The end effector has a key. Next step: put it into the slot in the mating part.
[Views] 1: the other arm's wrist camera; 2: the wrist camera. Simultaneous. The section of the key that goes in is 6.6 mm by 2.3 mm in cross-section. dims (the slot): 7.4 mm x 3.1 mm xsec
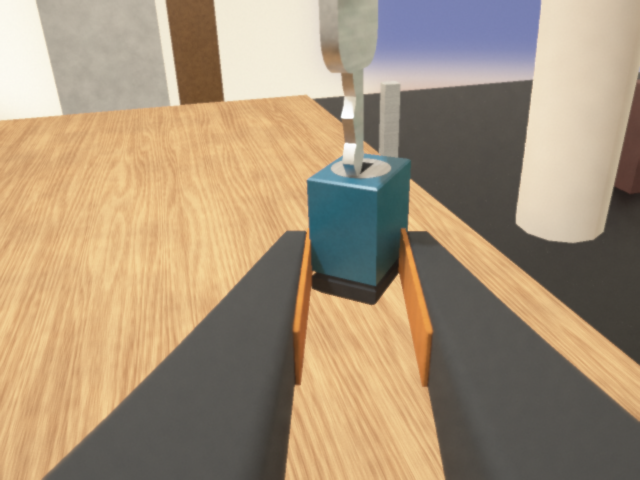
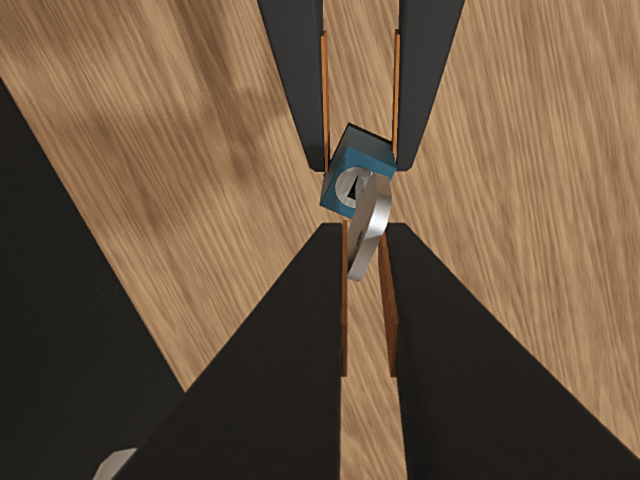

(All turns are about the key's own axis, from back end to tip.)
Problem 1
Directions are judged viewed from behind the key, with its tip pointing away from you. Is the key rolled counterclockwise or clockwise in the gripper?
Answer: clockwise
